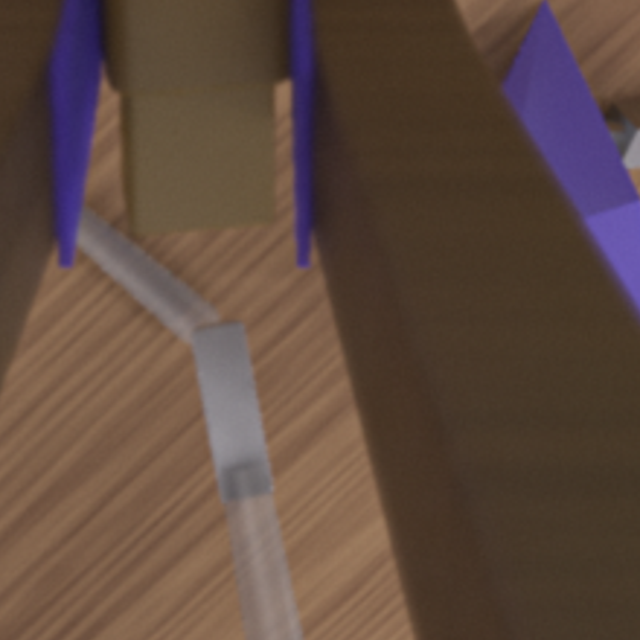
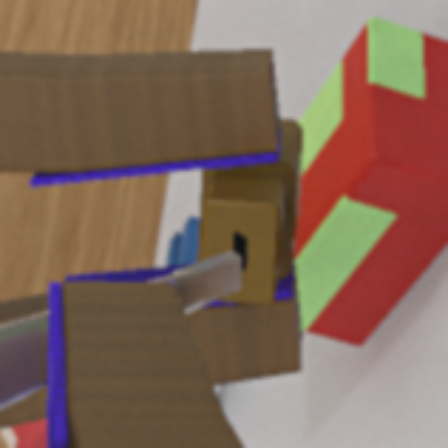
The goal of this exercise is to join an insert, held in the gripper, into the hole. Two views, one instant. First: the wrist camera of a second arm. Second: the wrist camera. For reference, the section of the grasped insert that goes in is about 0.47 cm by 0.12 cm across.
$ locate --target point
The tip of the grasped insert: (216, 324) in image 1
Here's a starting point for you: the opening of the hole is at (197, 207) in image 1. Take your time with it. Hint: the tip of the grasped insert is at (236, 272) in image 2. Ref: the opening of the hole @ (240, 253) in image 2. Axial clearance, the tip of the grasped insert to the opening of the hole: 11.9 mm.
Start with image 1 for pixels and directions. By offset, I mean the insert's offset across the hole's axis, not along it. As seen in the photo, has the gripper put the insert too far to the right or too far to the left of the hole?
It has put it too far to the right.
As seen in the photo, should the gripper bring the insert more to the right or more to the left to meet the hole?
It should bring it more to the left.
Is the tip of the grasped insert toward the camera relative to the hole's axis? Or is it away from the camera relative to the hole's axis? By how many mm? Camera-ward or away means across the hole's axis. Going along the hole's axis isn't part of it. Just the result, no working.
0 mm
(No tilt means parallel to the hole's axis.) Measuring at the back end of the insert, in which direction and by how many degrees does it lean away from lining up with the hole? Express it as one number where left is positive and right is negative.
-9°
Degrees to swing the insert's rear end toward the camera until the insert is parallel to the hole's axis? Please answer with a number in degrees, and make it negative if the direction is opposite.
-17
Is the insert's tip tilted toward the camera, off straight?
No.
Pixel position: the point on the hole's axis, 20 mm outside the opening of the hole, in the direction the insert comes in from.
(200, 405)
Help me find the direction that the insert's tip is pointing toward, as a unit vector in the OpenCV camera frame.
[-0.17, -0.98, -0.09]
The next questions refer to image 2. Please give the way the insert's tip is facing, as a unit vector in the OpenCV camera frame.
[0.44, -0.16, 0.89]
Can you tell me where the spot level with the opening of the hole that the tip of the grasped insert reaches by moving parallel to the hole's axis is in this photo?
(242, 240)
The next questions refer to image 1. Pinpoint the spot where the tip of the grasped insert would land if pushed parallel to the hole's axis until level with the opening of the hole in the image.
(214, 204)
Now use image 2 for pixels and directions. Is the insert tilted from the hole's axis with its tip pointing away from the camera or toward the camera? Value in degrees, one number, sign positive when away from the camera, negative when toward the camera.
5
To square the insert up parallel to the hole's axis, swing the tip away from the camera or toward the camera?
toward
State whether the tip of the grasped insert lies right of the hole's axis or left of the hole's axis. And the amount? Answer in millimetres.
0 mm
